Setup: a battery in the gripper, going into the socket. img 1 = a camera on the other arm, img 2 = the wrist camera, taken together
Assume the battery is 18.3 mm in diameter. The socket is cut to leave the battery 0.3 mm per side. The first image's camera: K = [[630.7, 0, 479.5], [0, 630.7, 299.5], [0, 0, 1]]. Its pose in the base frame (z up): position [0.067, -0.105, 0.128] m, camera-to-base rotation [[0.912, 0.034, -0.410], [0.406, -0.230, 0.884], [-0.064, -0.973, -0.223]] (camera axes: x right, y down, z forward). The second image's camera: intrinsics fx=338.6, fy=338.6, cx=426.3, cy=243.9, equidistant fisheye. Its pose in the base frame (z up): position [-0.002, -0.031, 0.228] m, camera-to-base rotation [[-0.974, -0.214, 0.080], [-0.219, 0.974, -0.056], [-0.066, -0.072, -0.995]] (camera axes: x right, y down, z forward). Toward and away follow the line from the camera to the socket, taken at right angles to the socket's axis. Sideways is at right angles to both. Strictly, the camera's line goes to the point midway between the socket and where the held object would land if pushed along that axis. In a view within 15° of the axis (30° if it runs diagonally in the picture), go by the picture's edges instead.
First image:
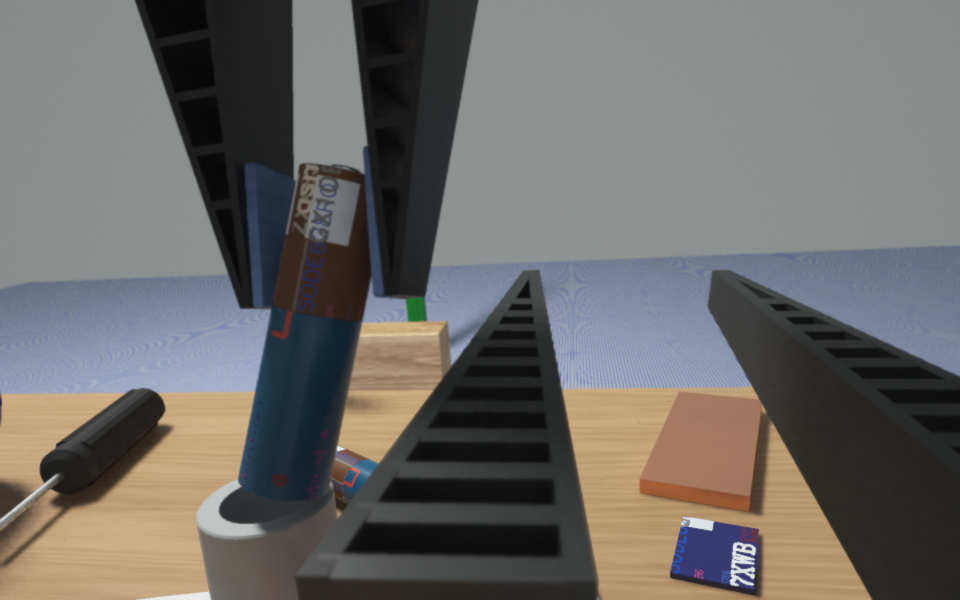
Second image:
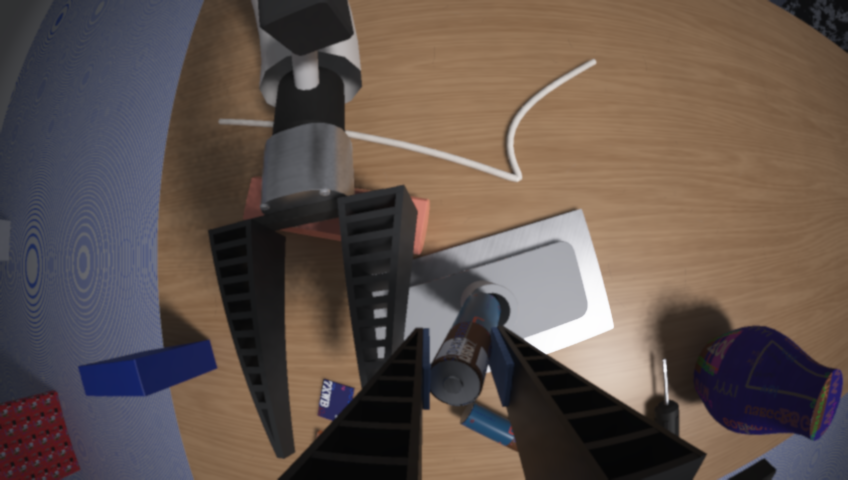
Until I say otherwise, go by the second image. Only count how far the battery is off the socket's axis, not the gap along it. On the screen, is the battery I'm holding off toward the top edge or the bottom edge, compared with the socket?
top
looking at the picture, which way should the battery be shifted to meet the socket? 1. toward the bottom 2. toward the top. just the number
1
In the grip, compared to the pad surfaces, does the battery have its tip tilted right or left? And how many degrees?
16° right
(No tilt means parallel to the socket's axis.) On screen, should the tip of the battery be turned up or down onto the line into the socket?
down
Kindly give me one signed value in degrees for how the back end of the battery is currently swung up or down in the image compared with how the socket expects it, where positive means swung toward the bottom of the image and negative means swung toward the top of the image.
+14°
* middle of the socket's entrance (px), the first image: [266, 498]
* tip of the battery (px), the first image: [284, 484]
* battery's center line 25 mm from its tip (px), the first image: [307, 366]
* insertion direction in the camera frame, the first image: [0.06, 0.97, 0.22]
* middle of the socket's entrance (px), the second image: [491, 311]
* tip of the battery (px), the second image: [481, 309]
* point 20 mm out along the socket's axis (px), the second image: [497, 317]
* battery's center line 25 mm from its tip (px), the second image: [473, 331]
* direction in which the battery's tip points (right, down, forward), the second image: [0.28, -0.17, 0.94]
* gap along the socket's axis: 4 mm
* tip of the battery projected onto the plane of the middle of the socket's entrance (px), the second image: [480, 308]
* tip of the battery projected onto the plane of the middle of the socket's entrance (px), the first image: [286, 503]
